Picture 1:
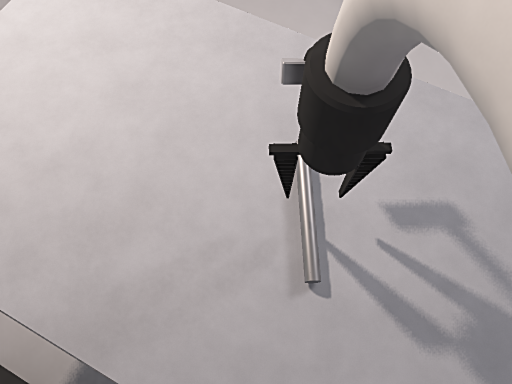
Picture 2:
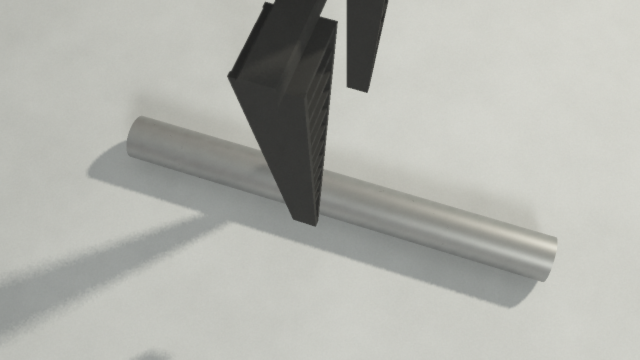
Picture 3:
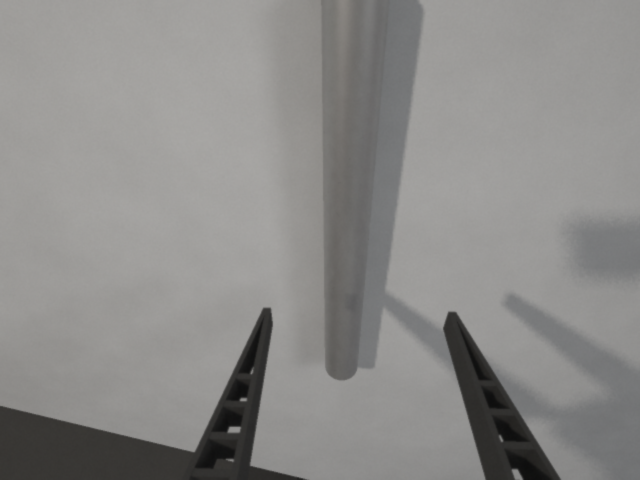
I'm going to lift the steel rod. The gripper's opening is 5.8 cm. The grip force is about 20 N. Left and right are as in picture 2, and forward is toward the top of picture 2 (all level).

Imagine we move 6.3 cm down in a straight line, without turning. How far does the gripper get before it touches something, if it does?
About 5.1 cm
